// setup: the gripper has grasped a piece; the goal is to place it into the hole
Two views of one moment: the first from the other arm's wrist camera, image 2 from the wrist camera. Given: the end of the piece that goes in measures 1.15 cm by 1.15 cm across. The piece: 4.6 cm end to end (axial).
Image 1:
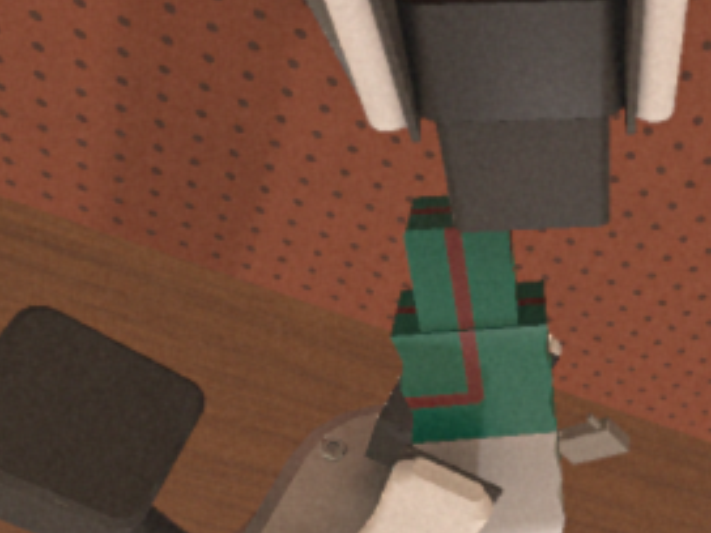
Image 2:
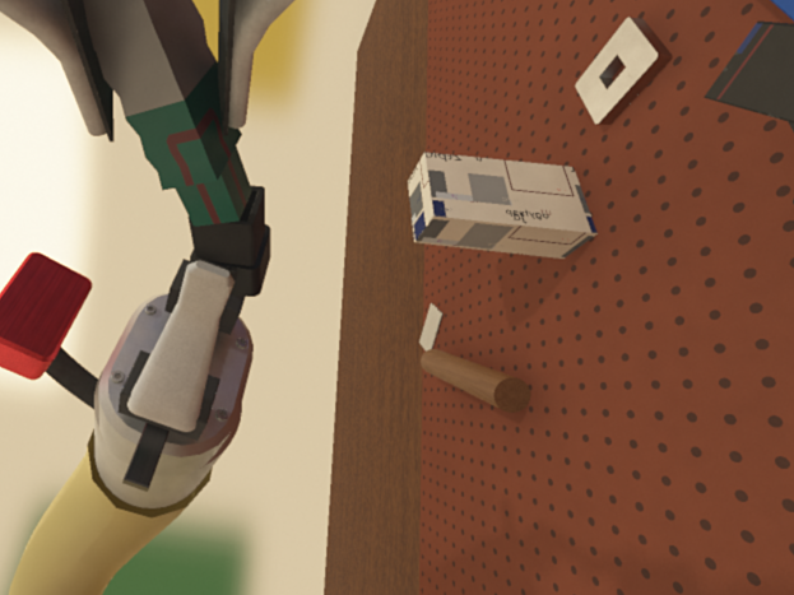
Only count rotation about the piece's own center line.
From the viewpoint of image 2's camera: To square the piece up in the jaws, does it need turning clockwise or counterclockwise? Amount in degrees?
24 deg counterclockwise
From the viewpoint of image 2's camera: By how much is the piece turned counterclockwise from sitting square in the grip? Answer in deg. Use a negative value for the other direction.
-24
